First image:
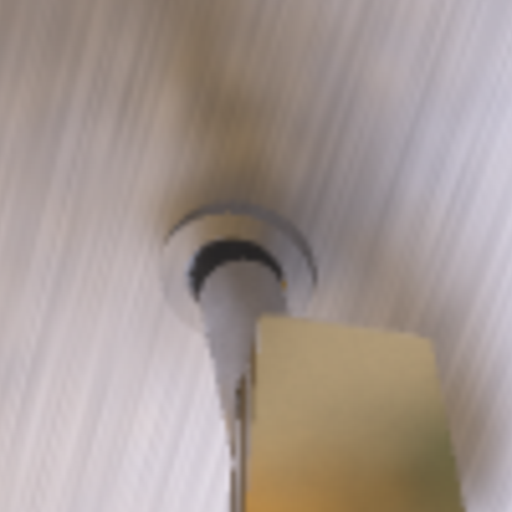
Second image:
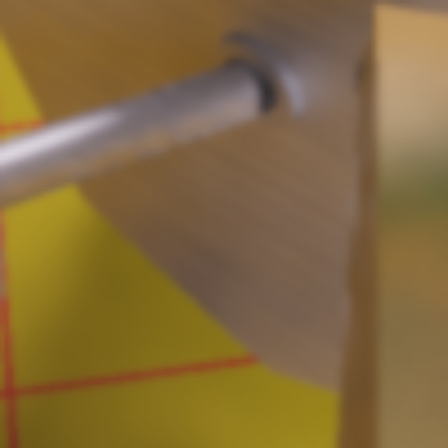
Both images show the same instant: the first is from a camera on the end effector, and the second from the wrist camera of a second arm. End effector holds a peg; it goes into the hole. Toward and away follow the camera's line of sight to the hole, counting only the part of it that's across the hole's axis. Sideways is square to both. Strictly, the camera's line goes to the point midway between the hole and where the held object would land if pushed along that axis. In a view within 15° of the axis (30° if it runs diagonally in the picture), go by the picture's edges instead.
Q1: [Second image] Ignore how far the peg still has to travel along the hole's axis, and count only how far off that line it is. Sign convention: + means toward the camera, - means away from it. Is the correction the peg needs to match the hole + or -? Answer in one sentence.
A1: The correction is -.
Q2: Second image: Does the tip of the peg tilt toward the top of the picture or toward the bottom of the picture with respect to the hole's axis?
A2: Down
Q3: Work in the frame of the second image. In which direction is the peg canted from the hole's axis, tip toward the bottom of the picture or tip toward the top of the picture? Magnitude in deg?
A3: 19.9° down
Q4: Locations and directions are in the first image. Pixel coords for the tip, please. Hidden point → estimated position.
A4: (240, 295)
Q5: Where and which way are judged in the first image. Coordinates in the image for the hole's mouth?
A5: (235, 280)
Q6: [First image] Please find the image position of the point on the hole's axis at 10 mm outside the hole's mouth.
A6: (210, 349)
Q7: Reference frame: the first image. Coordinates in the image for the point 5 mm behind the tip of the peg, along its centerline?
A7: (246, 318)
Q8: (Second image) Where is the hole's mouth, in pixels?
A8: (249, 86)
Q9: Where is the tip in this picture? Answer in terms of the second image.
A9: (247, 89)
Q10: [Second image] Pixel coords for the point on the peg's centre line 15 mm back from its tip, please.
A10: (137, 127)
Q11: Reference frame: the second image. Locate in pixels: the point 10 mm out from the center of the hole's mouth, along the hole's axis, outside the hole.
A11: (194, 138)
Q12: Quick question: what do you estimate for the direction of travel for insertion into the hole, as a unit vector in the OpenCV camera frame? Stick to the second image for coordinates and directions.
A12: [0.61, -0.59, 0.52]
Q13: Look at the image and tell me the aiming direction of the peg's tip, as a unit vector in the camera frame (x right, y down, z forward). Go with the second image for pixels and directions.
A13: [0.79, -0.30, 0.53]
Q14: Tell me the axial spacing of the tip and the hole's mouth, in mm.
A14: 1.0
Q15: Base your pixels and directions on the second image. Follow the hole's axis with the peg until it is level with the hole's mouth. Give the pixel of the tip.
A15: (252, 84)
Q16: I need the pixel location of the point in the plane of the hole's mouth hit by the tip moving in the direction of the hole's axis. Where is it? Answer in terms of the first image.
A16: (243, 288)
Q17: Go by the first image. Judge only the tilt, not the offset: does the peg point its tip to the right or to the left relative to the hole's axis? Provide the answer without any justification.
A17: Left
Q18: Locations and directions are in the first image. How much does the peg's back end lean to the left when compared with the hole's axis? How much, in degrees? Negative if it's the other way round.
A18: -11.7
